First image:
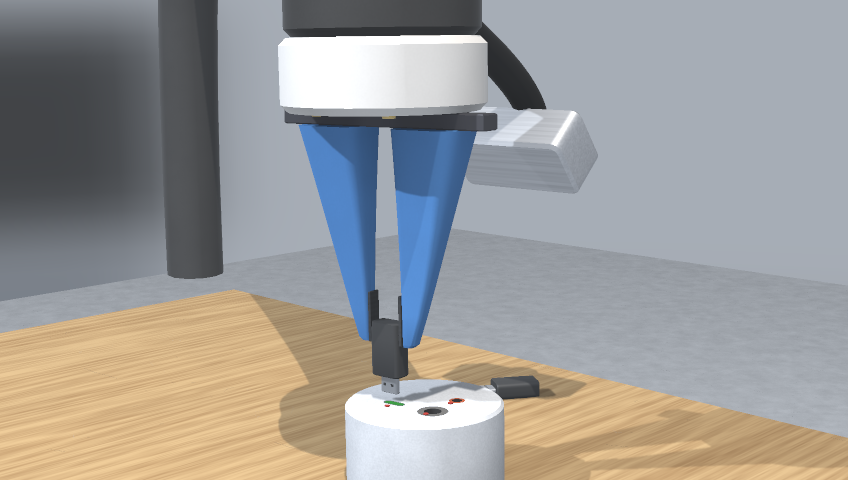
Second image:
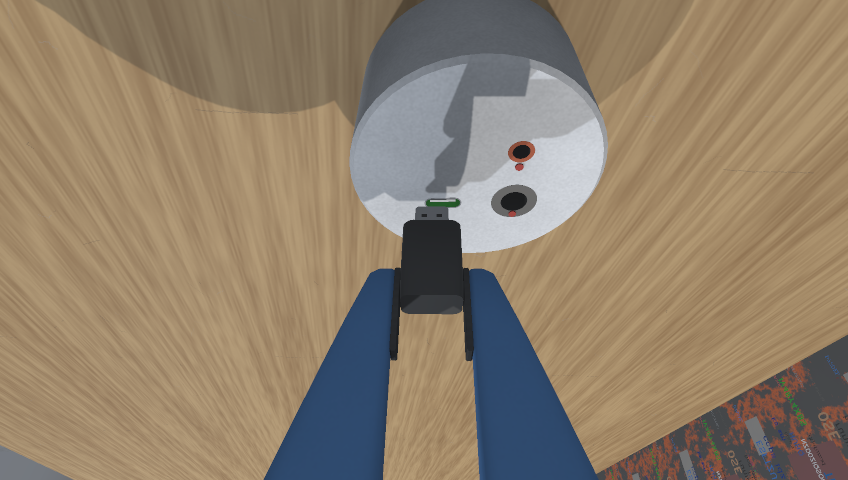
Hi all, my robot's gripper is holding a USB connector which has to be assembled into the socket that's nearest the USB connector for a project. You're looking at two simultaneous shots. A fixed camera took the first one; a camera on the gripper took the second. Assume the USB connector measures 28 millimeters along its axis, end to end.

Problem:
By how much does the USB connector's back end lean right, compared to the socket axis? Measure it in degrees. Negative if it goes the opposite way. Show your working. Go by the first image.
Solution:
Leading end at x=390, y=392
20 mm back along its center line: x=389, y=341
If it were straight, that would be at x=389, y=341
The difference has a component of 0.0 px left
At about 2.61 px/mm, that's 0.0 / 2.61 = 0.0 mm
Its back end leans asin(0.0 / 20) = 0° that way
Answer: 0
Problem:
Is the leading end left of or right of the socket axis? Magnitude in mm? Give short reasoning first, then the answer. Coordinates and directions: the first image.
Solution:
Leading end at x=390, y=392, socket at x=394, y=403
Gap along the axis ≈ 3.5 mm
Pushed straight in, it lands at x=390, y=401
Its miss has a component of 3.4 px left
Scale that way ≈ 2.6 px/mm
Offset = 3.4 / 2.6 = 1.3 mm
Answer: 1.3 mm left
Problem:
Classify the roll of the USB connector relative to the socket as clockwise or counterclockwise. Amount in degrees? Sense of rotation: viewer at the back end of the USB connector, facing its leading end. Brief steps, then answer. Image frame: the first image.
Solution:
Across its leading end, its midline runs from x=382, y=390 to x=398, y=394
Matched to the socket, that would run from x=382, y=390 to x=399, y=394
So it's rolled about 2° clockwise
Answer: 2° clockwise
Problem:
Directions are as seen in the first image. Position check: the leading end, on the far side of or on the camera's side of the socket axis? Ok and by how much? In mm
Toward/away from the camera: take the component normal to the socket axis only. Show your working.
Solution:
The first image: leading end at x=390, y=392, socket at x=394, y=403
The second image: leading end at x=431, y=209, socket at x=442, y=203
Let g be the gap along the axis, d the offset away from the first image's camera, and s the offset to the right in the first image
s ≈ -1.3 mm
In the first image it looks 4.2 mm out along the axis: 0.95 g + 0.3 d = 4.2
In the second image it looks 1.5 mm out along the axis: 0.71 g - 0.55 d - 0.43 s = 1.5
Solving: g = 3.5 mm, d = 2.8 mm
Answer: 2.8 mm to the far side
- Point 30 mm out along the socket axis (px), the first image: x=392, y=327
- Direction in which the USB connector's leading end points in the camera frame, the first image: [0.01, 0.99, 0.17]
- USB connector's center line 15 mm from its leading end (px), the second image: x=431, y=256
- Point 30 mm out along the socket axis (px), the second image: x=444, y=302
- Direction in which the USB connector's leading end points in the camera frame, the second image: [0.01, -0.77, 0.64]
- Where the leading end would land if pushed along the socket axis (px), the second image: x=431, y=199
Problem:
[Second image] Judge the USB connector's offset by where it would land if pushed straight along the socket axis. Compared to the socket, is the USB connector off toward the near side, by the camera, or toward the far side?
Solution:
Toward the near side, 1.4 mm.
